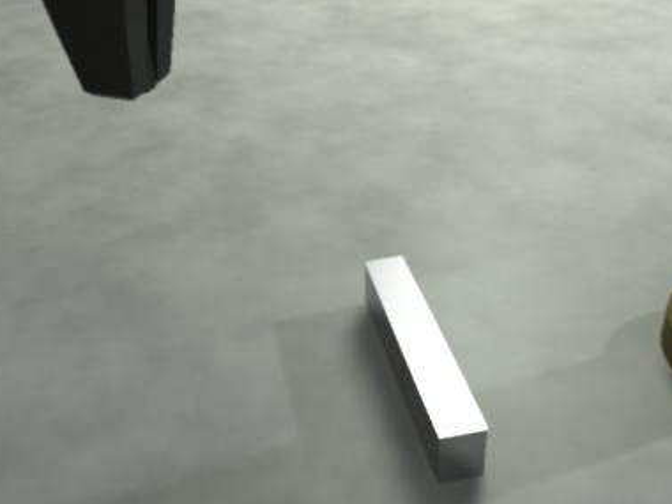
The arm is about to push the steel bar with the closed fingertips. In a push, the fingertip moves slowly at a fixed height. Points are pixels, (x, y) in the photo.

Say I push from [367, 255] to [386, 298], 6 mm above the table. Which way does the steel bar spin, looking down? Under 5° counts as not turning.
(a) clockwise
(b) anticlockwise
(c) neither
c

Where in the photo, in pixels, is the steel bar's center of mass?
[417, 357]

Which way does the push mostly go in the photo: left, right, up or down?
down
